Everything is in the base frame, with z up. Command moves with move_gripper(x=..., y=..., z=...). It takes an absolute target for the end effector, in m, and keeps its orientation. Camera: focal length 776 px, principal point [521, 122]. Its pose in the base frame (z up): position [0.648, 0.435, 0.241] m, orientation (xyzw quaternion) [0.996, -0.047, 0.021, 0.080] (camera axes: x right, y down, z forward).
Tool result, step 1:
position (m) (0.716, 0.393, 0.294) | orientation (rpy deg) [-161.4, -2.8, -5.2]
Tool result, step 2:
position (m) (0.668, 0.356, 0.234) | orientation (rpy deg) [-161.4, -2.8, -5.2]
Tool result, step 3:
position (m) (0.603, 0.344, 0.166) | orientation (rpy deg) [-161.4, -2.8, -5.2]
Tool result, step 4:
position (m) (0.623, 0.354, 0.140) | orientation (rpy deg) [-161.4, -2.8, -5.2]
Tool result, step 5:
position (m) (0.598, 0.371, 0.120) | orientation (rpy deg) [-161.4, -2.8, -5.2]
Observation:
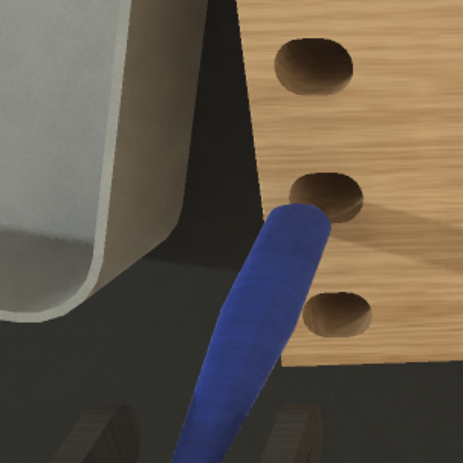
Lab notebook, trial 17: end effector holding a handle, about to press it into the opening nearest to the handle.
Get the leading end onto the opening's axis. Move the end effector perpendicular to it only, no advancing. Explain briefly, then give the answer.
Now at (0.598, 0.371, 0.120)
Move by (0.005, 0.002, 0.000)
x: 0.598 + 0.005 = 0.603
y: 0.371 + 0.002 = 0.373
z: 0.120 + 0.000 = 0.120
Answer: move_gripper(x=0.603, y=0.373, z=0.120)
